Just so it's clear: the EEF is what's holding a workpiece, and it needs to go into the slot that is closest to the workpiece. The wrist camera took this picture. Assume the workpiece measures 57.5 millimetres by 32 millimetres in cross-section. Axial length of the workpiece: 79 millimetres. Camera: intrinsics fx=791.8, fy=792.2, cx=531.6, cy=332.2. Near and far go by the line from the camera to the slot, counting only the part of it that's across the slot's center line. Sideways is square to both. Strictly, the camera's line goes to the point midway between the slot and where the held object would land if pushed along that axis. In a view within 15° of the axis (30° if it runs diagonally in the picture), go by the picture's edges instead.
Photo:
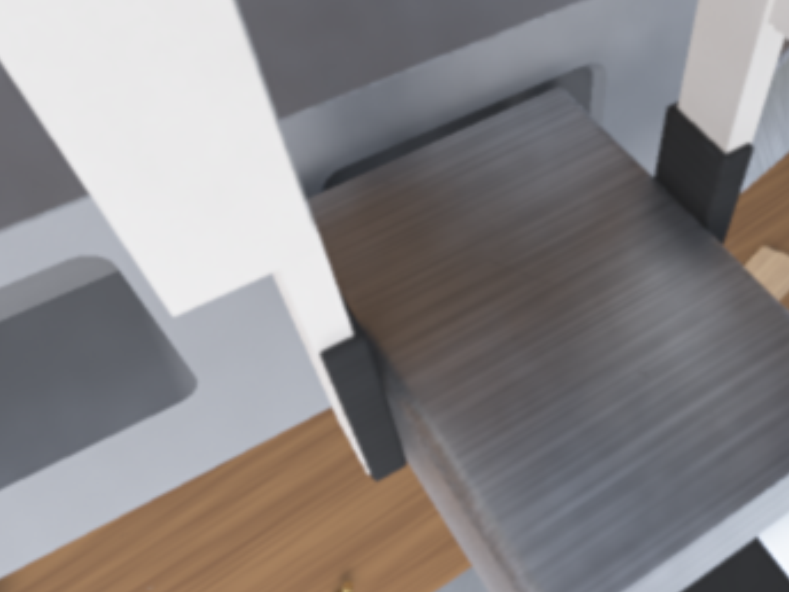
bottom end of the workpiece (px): (439, 206)
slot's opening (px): (475, 184)
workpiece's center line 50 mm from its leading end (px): (594, 401)
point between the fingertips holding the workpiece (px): (532, 356)
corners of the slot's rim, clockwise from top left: (325, 183), (600, 66), (589, 184), (359, 294)
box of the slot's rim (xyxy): [325, 66, 600, 294]
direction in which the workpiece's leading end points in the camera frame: [-0.55, -0.70, 0.45]
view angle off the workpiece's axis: 52°
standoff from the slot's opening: 6.8 mm
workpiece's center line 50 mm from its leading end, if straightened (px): (589, 405)
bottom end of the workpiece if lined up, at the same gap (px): (493, 205)
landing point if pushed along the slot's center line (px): (422, 184)

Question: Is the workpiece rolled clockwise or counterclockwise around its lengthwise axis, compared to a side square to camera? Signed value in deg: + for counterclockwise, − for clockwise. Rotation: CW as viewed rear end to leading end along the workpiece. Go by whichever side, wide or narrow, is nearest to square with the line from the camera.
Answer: -20

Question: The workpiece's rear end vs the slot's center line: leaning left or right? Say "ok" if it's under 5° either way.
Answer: ok

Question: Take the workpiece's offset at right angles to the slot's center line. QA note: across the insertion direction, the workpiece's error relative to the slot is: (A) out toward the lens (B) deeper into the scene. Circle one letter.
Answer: A
